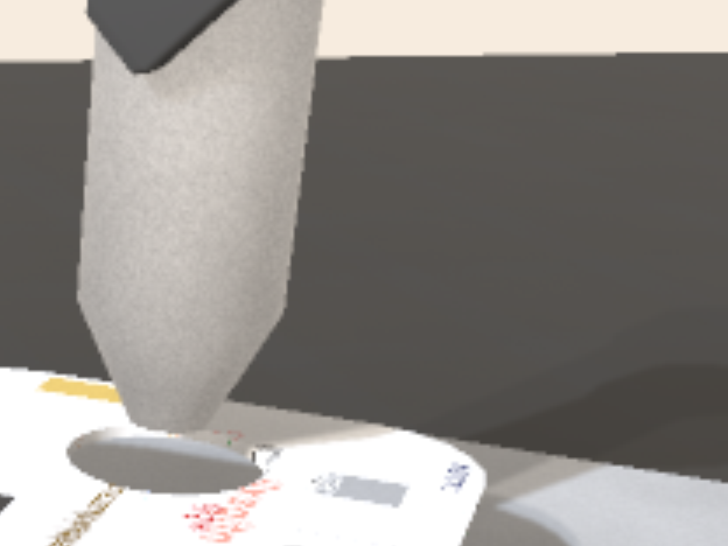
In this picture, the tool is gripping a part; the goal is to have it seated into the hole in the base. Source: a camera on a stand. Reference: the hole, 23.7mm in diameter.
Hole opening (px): (166, 457)
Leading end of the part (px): (168, 419)
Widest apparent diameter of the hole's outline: 200 px
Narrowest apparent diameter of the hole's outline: 69 px
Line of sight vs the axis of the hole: 70°

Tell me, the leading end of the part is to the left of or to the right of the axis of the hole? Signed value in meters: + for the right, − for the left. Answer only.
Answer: -0.0002
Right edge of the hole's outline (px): (266, 466)
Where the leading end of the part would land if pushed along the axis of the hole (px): (165, 452)
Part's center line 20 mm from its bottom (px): (185, 250)
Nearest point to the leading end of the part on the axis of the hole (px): (169, 424)
